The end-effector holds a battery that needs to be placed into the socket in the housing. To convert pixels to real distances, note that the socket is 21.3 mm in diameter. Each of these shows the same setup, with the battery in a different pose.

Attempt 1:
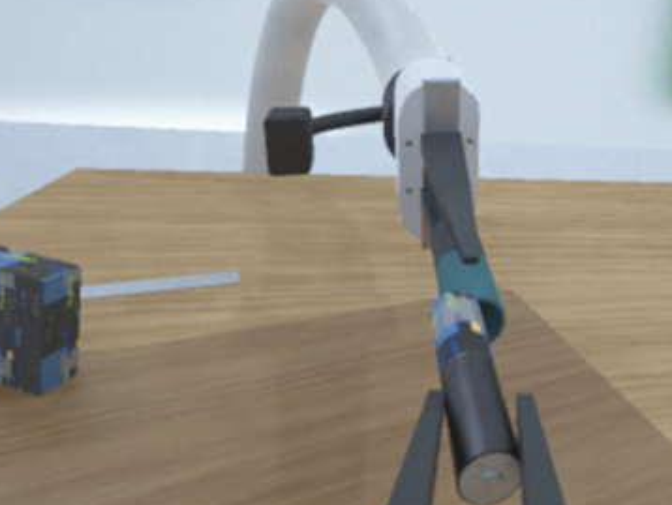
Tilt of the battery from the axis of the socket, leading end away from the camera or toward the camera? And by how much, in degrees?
away, 1.4°
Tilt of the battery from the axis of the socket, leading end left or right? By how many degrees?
left, 0.4°
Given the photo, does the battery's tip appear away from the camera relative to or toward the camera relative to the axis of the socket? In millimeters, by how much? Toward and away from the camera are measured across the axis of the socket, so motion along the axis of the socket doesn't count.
toward, 12.6 mm
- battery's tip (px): (454, 311)
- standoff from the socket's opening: 4.3 mm

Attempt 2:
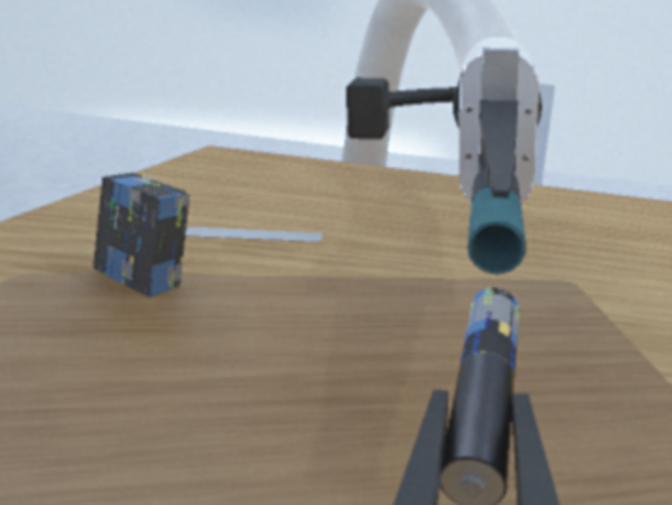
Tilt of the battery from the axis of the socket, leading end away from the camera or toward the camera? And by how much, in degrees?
toward, 4.7°
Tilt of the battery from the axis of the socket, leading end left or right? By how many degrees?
right, 5.7°
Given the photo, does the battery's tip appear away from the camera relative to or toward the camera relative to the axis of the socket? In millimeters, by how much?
away, 12.8 mm
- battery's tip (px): (495, 307)
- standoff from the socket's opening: 20.3 mm

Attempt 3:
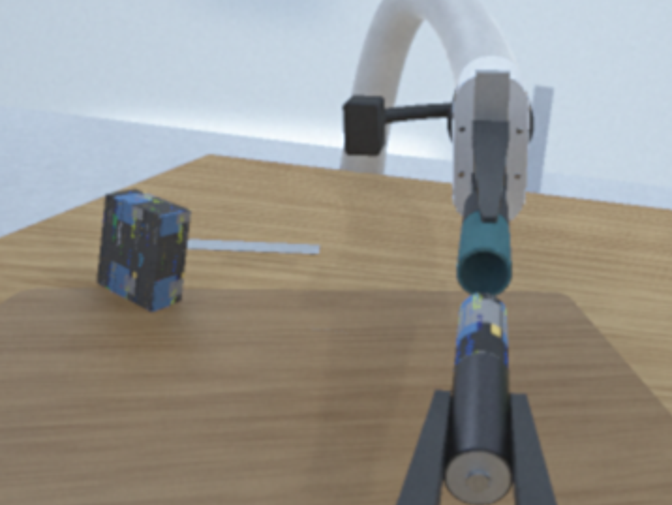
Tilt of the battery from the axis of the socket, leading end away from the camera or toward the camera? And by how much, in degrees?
0.0°
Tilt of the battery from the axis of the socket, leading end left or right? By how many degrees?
0.0°
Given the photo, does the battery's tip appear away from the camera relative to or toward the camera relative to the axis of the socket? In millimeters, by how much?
0.0 mm
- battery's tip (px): (482, 313)
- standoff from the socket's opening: 26.9 mm

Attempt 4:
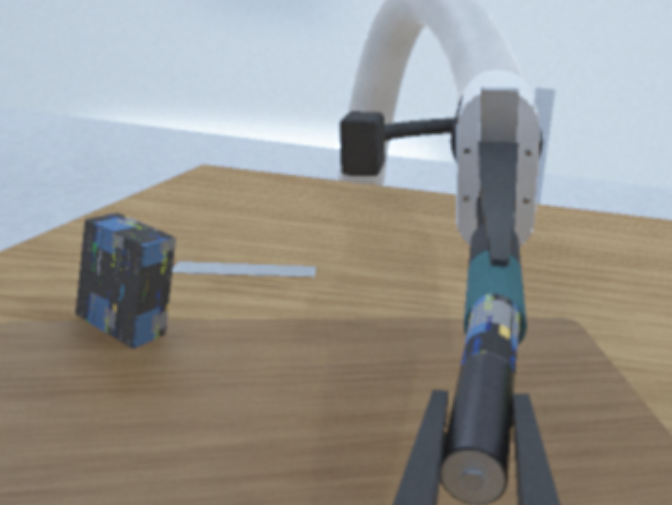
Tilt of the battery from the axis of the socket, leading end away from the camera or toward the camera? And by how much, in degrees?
away, 0.2°
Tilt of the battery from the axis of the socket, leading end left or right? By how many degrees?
right, 5.5°
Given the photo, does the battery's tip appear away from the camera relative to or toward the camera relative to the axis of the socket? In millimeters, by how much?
toward, 6.1 mm
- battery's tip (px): (495, 314)
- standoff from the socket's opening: 0.9 mm

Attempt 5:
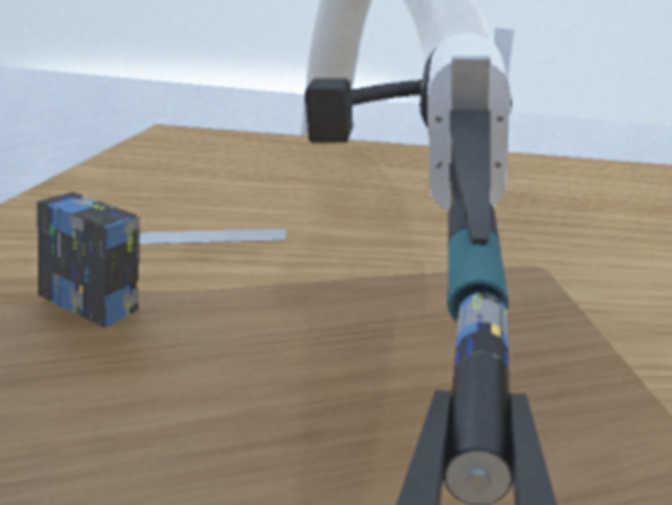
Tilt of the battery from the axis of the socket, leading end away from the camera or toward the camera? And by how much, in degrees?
away, 7.3°
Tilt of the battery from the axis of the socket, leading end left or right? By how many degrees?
right, 4.3°
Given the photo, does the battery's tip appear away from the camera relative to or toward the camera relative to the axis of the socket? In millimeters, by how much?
toward, 3.3 mm
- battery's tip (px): (482, 313)
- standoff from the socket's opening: 8.3 mm

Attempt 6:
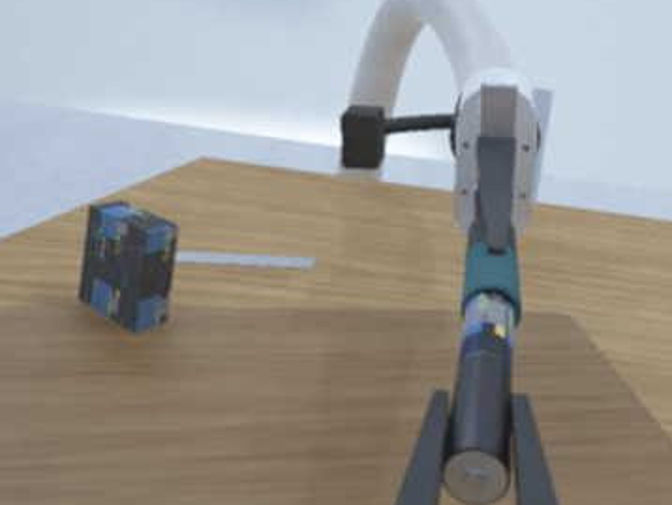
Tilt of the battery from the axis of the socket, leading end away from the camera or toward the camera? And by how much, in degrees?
0.0°
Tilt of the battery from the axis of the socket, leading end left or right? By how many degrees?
right, 2.9°
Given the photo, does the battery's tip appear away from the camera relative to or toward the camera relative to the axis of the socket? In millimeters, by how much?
toward, 5.5 mm
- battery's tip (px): (489, 314)
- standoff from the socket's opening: 8.4 mm

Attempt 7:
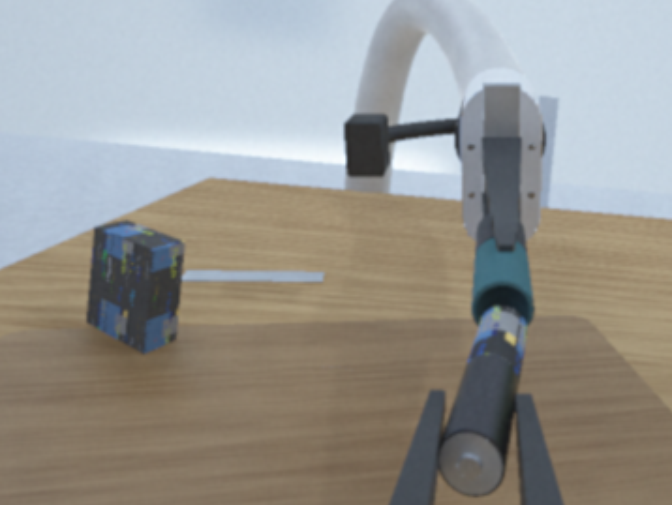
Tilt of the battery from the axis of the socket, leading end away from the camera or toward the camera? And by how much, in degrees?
away, 7.5°
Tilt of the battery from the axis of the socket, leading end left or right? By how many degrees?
right, 8.6°
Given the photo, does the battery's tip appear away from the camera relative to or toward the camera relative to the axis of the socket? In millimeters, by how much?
away, 5.1 mm
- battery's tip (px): (503, 329)
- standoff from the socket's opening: 4.3 mm

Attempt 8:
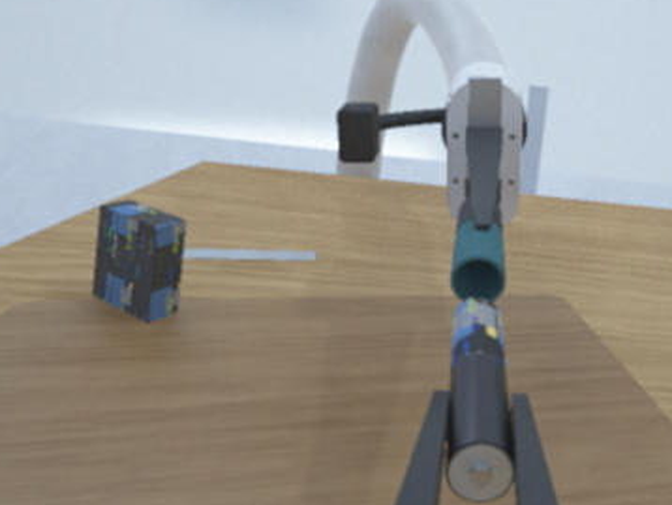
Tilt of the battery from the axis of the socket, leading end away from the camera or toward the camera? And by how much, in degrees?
away, 3.3°
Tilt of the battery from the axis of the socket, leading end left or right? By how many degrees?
left, 1.7°
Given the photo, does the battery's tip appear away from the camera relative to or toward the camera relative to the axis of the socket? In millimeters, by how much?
toward, 2.8 mm
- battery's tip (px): (477, 319)
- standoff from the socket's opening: 28.8 mm
